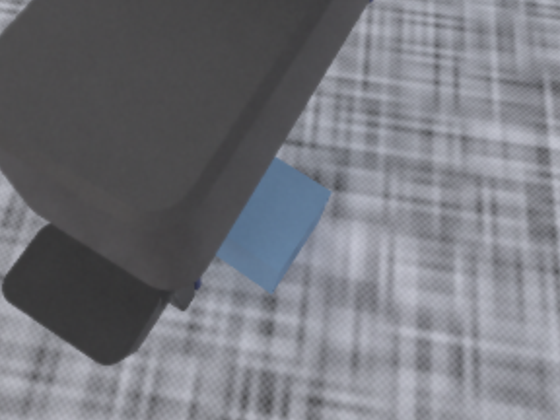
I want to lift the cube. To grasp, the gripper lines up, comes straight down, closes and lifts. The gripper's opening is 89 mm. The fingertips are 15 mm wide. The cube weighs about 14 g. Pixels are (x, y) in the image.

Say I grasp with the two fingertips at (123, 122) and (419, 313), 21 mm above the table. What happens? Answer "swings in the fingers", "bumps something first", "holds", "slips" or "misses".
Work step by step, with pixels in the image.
Way in: clear.
The fingers overlap it by 4 mm from their tips.
Width at the pads: 24 mm
Once gripped, the pads press on it head-on.
Weight: about 14 g
Center of mass: (261, 218), 1 mm horizontally from the middle of where it's gripped
The pads can hold that.
Answer: holds
